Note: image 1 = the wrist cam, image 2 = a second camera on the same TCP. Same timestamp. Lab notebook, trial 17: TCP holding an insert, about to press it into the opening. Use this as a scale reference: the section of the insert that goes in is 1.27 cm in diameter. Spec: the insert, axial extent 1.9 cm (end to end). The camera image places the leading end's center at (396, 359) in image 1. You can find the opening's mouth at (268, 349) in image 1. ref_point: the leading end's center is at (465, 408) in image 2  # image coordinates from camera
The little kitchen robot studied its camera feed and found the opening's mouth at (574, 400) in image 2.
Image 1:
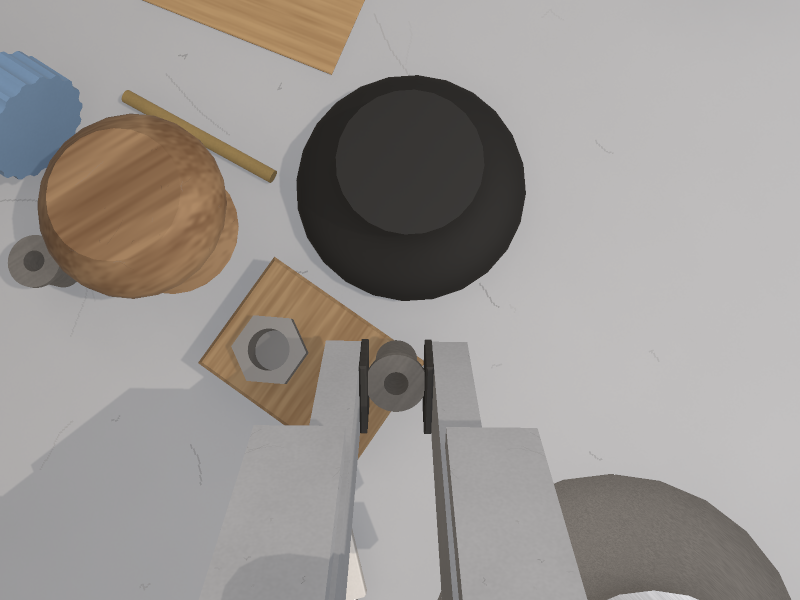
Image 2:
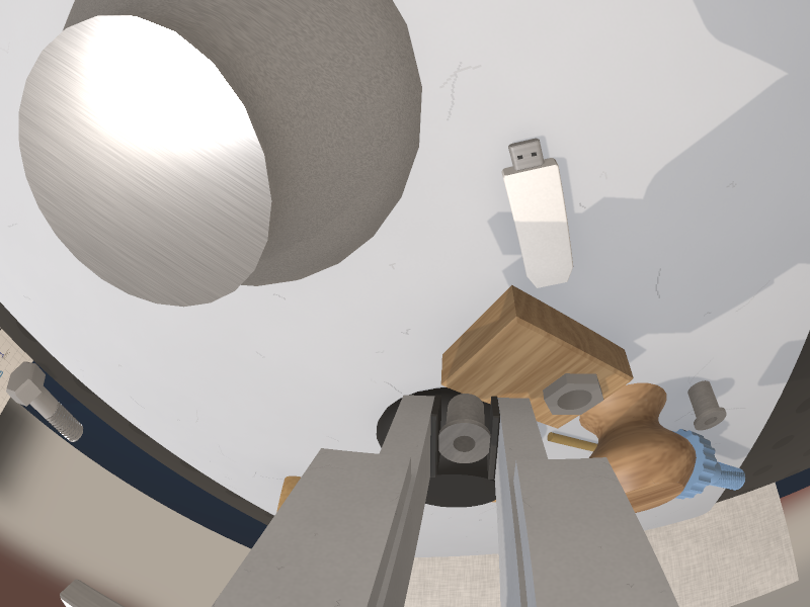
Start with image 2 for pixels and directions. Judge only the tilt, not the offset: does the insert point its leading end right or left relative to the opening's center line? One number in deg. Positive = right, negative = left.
-2
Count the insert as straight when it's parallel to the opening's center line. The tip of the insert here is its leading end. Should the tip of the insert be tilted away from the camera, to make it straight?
No
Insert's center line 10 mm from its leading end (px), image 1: (396, 371)
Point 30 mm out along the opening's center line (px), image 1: (244, 346)
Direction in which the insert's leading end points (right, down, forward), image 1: [0.00, -0.27, 0.96]
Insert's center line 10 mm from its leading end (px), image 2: (465, 426)
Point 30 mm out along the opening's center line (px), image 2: (586, 475)
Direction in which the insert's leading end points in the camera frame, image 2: [0.15, -0.37, 0.92]
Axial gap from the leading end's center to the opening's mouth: 4.4 mm
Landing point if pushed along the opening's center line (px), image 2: (465, 397)
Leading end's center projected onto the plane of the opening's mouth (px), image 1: (396, 359)
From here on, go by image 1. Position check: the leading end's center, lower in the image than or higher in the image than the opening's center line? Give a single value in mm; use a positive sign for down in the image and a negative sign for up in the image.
3.3
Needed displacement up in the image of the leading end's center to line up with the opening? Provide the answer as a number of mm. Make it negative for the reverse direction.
3.3
